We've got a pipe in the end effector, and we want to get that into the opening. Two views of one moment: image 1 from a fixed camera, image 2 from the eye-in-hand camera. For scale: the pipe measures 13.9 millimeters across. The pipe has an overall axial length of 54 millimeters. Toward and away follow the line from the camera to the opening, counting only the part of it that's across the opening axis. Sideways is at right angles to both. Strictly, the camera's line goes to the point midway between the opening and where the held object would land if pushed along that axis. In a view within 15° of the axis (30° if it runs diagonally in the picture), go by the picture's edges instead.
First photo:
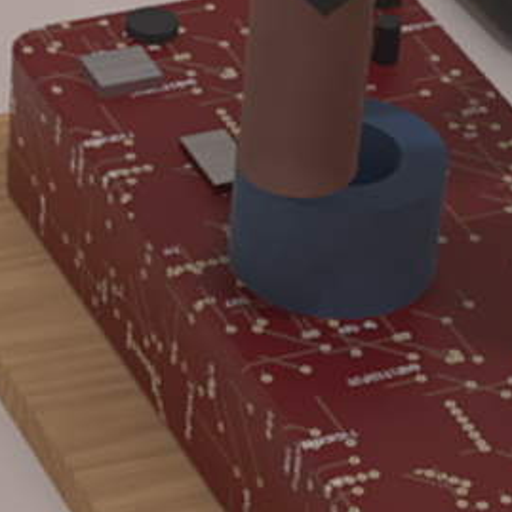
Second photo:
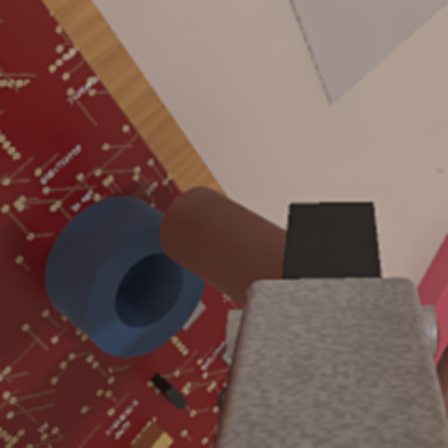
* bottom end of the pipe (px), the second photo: [192, 223]
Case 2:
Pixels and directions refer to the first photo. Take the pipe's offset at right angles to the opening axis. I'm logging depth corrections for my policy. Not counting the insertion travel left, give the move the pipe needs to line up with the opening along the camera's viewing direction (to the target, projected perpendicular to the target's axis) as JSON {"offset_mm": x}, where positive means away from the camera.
{"offset_mm": 15}
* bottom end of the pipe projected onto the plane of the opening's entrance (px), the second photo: [168, 208]
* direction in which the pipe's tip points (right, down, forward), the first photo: [-0.05, 0.79, 0.61]
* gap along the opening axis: 8 mm
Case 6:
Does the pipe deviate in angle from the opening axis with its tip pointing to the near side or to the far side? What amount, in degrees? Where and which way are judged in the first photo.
0 degrees
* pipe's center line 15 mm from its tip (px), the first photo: [307, 54]
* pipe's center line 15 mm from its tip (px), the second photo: [243, 254]
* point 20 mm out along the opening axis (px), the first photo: [357, 11]
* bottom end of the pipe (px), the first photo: [296, 163]
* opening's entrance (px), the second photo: [149, 290]
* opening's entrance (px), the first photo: [342, 151]
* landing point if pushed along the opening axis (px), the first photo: [291, 218]
